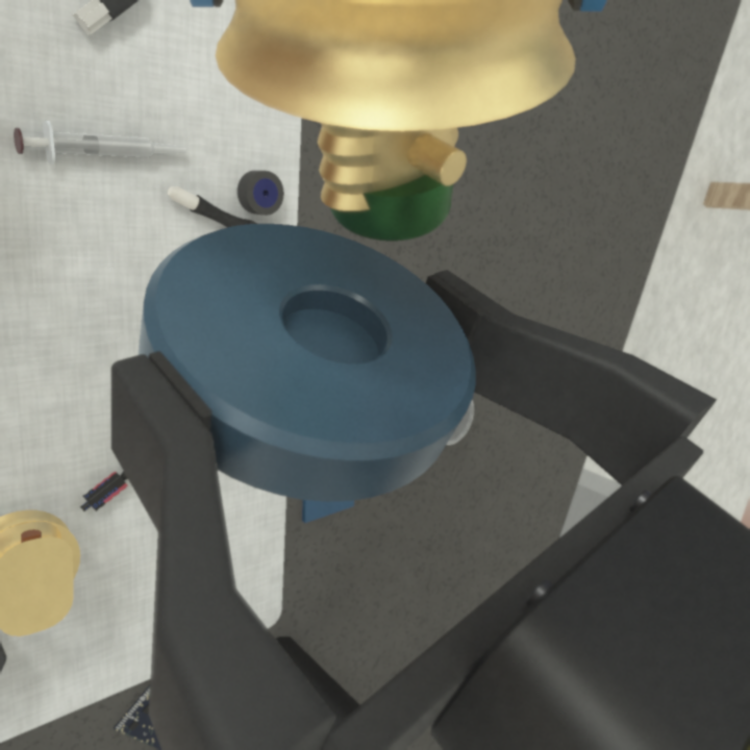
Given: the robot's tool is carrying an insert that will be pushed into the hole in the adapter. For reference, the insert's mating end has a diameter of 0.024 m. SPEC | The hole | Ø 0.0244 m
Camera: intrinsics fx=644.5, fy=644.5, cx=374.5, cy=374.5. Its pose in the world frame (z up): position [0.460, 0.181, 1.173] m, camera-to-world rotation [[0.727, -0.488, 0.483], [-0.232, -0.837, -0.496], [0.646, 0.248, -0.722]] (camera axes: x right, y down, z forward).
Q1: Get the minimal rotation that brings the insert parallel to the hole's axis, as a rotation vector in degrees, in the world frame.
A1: [9, 6, -15]
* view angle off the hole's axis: 52 deg

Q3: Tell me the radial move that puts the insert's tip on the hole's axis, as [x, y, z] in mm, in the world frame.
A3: [-4.1, 0.5, 1.2]
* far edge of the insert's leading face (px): [398, 176]
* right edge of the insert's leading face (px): [446, 214]
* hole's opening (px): [337, 322]
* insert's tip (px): [389, 206]
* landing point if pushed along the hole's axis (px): [348, 315]

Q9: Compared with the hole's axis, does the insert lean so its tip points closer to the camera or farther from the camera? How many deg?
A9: farther, 8 deg

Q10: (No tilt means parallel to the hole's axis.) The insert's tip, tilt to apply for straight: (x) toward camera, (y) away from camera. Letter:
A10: x
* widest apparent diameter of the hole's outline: 110 px
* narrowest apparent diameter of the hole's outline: 67 px
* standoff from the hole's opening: 28.8 mm

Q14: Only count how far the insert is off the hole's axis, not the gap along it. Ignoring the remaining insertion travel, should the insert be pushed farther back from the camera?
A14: No.

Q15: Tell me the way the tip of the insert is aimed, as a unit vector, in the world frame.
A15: [0.02, -0.93, -0.37]

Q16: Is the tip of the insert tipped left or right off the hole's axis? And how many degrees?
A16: right, 17 deg

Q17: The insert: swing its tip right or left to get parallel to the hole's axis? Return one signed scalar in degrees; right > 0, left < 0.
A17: -17
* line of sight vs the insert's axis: 57 deg
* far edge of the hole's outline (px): [348, 292]
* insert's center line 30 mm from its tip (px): [394, 48]
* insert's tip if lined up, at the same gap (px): [378, 212]

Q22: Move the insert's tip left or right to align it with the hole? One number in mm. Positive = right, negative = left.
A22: -1.8
